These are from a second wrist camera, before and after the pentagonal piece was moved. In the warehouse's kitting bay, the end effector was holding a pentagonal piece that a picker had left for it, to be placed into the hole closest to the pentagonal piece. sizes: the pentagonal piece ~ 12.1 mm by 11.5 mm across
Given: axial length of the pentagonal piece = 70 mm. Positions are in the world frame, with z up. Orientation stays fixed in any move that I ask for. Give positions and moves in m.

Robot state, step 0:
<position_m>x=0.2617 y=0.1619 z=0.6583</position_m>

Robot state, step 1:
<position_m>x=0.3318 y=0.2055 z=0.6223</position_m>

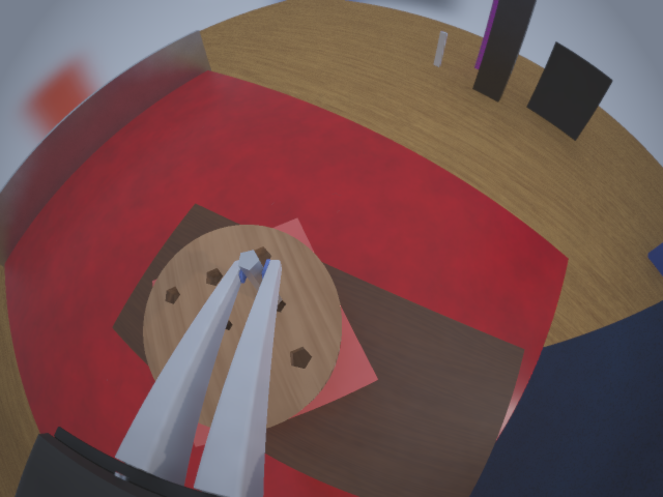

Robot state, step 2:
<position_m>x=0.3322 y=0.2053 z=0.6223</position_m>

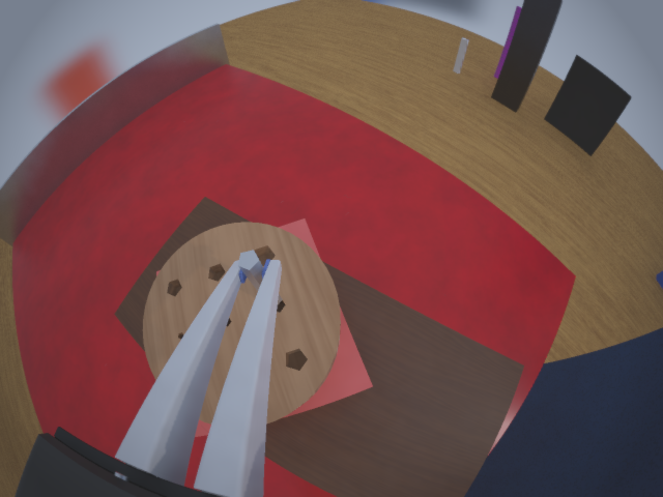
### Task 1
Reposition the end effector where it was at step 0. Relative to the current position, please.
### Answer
x=-0.0705 y=-0.0434 z=0.0360
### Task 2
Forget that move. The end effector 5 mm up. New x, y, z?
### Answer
x=0.3322 y=0.2053 z=0.6273
